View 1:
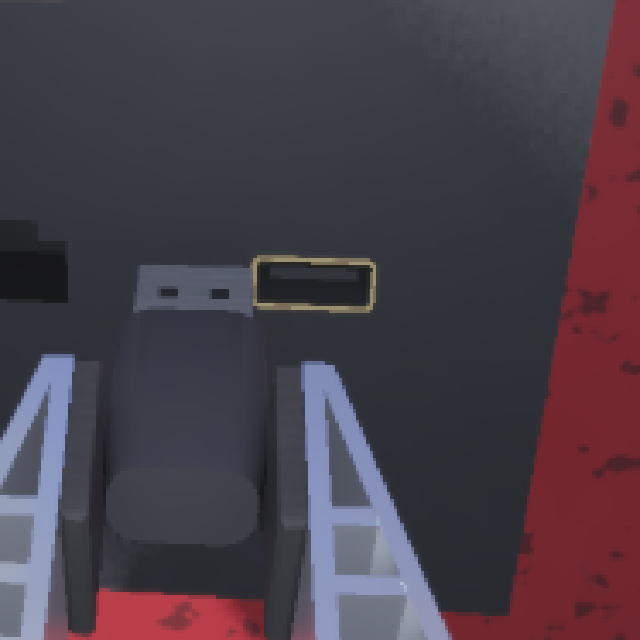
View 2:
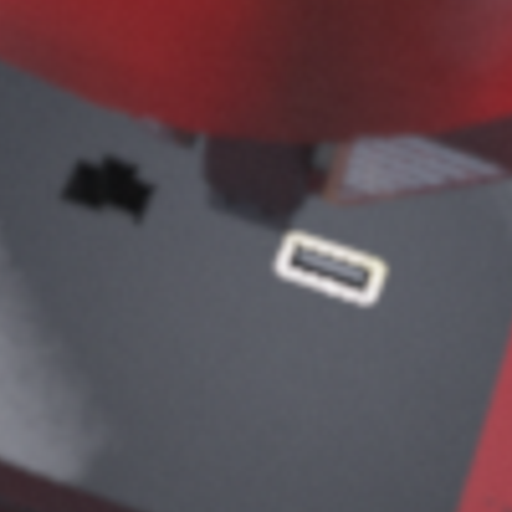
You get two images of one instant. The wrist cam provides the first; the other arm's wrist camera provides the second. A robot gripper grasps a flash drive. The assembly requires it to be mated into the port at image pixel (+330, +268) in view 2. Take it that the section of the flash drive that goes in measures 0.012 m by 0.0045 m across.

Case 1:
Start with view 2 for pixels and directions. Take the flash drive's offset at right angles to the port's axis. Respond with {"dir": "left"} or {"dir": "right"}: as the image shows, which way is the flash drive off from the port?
{"dir": "left"}
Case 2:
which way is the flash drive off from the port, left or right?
left
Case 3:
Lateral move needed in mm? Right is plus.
12 mm
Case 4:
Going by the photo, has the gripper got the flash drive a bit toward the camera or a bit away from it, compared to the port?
A bit away from the camera, 4 mm.
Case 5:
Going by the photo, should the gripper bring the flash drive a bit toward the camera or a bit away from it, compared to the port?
A bit toward the camera, 4 mm.
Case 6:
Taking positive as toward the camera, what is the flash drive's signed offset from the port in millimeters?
-4 mm
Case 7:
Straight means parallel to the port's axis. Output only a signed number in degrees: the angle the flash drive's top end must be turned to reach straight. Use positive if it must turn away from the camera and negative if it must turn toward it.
9
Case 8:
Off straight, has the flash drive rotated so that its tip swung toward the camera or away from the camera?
Away from the camera
